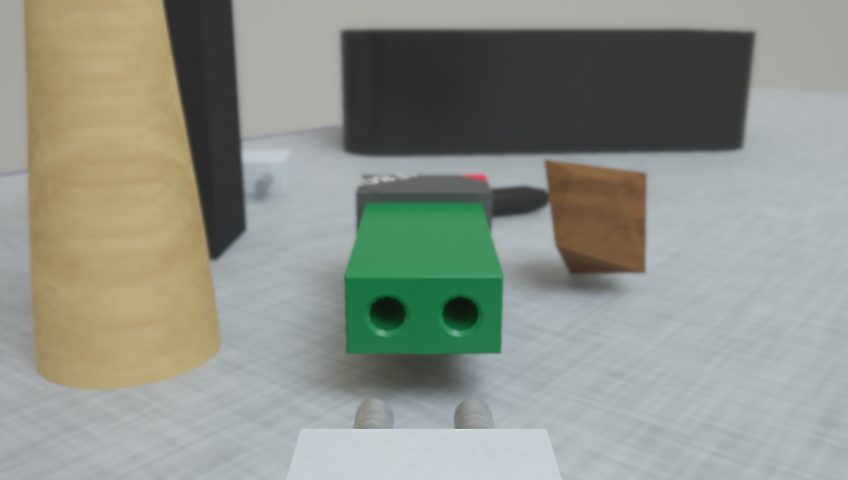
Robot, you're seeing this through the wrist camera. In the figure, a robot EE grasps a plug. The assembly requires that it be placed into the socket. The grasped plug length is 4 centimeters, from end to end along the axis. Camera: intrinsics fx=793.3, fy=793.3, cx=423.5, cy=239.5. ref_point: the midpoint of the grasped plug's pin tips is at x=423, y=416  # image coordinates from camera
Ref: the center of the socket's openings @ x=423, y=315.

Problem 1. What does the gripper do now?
It's lined up and straight, so guide it straight in.
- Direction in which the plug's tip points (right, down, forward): [0.00, -0.27, 0.96]
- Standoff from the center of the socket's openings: 0.034 m
